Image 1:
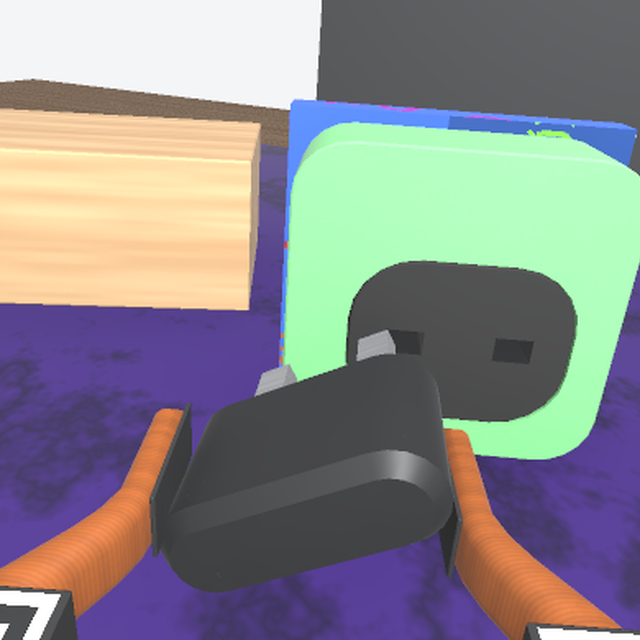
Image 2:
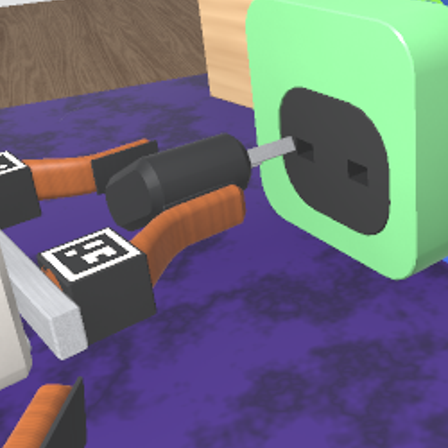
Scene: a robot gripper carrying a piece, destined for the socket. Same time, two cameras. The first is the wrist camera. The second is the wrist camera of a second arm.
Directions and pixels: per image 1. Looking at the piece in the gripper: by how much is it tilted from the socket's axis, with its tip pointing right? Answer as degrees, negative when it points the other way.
2

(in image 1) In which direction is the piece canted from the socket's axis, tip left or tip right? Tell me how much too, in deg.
right, 2°

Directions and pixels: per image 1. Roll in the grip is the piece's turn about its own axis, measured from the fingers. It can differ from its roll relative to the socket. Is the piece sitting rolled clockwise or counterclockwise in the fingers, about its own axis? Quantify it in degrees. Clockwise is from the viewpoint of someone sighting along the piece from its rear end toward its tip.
counterclockwise, 28°

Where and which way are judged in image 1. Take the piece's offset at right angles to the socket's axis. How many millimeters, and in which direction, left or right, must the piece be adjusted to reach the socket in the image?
26.8 mm, right

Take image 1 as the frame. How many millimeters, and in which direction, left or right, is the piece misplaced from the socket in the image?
26.8 mm, left

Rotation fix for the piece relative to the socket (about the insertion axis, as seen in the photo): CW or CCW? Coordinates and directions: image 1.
CW

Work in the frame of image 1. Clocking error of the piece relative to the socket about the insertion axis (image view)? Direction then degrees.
CCW 28 deg

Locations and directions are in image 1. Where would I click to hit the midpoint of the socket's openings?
[458, 346]

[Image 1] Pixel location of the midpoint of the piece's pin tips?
[327, 358]

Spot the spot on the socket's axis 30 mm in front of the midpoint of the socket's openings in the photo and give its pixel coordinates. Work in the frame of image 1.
[488, 447]

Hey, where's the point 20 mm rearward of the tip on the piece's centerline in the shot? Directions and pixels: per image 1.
[317, 420]

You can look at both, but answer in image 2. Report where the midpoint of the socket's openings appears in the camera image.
[330, 161]

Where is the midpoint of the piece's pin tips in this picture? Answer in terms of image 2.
[272, 152]

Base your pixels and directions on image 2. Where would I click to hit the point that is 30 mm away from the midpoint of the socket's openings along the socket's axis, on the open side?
[234, 197]

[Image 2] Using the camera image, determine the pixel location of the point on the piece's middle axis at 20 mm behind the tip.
[212, 172]

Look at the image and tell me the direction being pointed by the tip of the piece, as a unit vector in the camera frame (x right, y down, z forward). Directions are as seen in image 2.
[0.81, -0.29, 0.51]

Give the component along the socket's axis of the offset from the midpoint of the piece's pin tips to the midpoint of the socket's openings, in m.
0.0007 m

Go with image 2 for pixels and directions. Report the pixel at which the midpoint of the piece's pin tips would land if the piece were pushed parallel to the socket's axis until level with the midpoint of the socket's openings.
[274, 151]

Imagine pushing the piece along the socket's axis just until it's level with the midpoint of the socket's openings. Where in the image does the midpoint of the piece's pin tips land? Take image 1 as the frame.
[327, 356]
